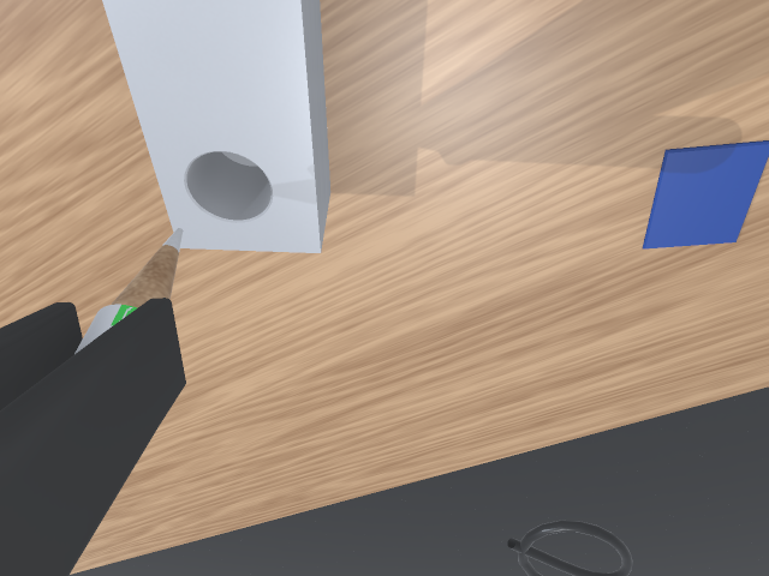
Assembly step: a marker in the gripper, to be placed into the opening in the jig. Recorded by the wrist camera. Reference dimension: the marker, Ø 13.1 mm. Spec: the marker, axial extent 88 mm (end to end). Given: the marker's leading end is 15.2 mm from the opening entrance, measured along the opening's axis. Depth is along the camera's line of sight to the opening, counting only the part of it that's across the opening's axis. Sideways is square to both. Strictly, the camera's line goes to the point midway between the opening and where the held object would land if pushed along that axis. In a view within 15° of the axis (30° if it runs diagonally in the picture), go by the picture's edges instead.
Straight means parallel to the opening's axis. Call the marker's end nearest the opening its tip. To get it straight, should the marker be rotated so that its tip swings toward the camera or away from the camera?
Away from the camera
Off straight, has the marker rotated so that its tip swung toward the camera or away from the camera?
Toward the camera
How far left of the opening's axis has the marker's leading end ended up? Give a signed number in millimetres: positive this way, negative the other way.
+6.5
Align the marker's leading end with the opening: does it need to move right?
yes
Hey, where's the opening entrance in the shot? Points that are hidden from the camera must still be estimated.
[228, 188]
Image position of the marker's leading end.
[180, 230]
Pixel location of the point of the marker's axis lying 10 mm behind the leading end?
[164, 262]
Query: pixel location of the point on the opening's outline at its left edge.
[187, 171]
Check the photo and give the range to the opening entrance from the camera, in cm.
14.6 cm
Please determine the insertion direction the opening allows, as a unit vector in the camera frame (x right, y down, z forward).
[0.03, -0.72, 0.70]
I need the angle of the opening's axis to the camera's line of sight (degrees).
39
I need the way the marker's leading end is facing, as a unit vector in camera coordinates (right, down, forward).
[0.08, -0.72, 0.69]
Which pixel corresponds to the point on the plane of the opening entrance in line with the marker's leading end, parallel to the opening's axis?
[197, 188]
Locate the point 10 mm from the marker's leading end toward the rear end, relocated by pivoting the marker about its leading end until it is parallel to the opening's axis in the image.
[166, 261]
